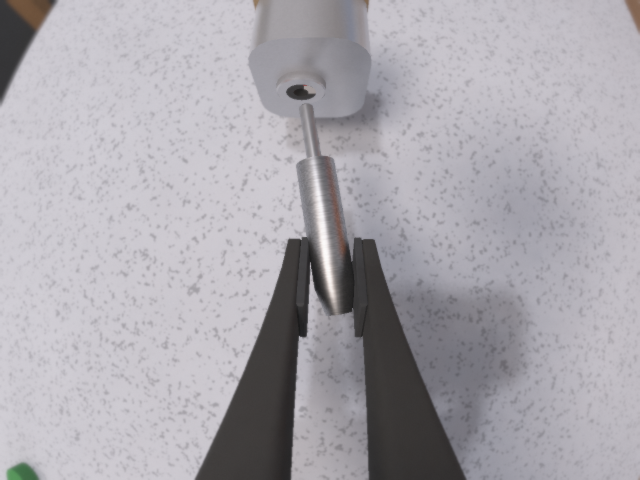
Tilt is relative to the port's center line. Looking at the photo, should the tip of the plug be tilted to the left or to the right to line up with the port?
To the right.
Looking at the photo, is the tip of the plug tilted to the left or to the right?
To the left.
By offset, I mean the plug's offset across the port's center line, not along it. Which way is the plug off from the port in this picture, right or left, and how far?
Right, 1 mm
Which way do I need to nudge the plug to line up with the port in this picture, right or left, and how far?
Left, 1 mm
